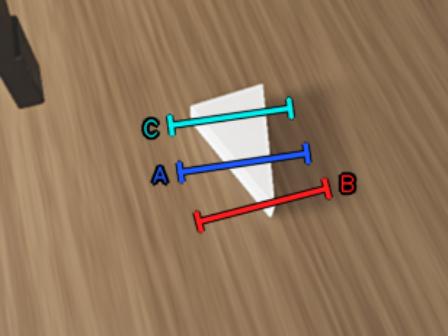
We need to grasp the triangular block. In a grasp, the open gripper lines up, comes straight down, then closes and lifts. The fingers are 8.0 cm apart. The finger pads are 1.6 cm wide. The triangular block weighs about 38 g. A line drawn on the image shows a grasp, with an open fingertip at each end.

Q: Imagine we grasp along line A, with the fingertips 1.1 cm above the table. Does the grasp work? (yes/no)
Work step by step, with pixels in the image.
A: Open fingertips: (180, 172) and (306, 153)
Way in: clear.
The fingers overlap it by 1.2 cm from their tips.
Width at the pads: 2.6 cm
Once gripped, the pads press on it about 15° from head-on.
Weight: about 38 g
Center of mass: (240, 137), 1.7 cm horizontally from the middle of where it's gripped
The pads can hold that.
Answer: yes
